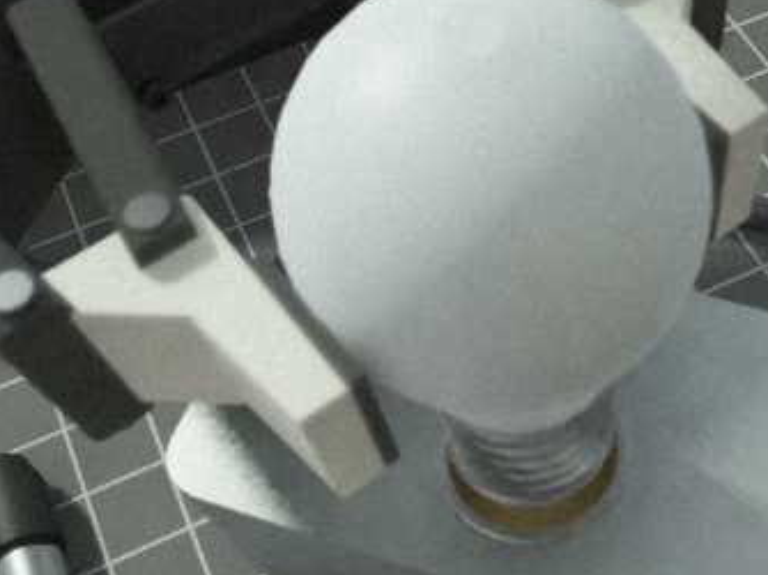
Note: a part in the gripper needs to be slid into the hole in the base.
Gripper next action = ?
It's lined up and straight, so slide it straight in.
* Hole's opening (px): x=532, y=450
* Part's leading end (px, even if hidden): x=529, y=433
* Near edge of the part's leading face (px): x=539, y=503
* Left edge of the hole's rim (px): x=446, y=462
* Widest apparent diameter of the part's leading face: 152 px
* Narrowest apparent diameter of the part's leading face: 135 px
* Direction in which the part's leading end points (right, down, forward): [0.02, 0.44, 0.90]
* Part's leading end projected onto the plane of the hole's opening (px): x=532, y=450
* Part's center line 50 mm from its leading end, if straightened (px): x=500, y=230
